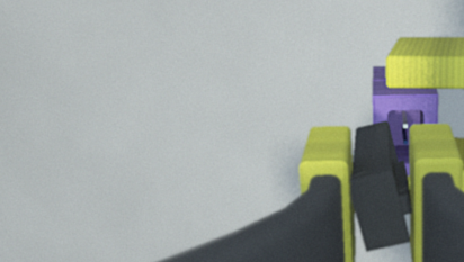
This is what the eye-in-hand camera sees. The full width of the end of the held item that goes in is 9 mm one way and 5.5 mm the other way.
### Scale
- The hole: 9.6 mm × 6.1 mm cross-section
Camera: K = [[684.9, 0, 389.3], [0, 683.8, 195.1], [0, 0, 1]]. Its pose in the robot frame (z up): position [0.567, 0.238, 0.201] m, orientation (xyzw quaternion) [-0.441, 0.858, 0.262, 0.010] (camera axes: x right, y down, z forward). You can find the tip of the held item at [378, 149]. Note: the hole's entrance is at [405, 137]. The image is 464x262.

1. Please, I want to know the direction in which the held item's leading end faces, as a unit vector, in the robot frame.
[0.11, 0.25, -0.96]
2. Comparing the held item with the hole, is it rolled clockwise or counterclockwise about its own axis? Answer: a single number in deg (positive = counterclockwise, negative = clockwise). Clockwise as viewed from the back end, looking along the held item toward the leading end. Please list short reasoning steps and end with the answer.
Across its leading end, its midline runs from [361, 153] to [394, 145]
Matched to the hole, that would run from [361, 149] to [394, 149]
So it's rolled about 12° counterclockwise
So: 12
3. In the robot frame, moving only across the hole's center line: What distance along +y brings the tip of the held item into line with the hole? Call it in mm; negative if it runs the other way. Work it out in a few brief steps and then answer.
Move right ≈ 4.8 mm, along [-0.55, -0.79, -0.27]
Move to the far side ≈ 0.3 mm, along [-0.83, 0.56, 0.05]
y: 4.8 × -0.79 + 0.3 × 0.56 = -3.6 mm
So: -3.6
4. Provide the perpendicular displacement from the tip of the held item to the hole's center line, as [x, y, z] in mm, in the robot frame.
[-2.9, -3.6, -1.3]
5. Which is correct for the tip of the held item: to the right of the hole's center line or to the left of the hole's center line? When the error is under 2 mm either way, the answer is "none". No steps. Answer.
left
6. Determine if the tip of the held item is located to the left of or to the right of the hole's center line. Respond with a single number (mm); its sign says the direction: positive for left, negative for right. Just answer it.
4.8
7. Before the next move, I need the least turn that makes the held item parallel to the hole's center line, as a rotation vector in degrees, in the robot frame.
[0, 0, 0]
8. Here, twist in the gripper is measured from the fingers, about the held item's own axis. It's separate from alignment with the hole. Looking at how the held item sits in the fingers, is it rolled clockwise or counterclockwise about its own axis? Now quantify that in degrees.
counterclockwise, 12°
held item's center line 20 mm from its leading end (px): [378, 197]
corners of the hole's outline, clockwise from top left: [387, 110], [423, 109], [423, 163], [388, 163]
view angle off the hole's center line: 18°
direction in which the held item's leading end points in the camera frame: [-0.02, -0.39, 0.92]
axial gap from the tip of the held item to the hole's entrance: 6.1 mm
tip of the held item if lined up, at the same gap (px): [407, 148]
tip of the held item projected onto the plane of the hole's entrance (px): [377, 137]
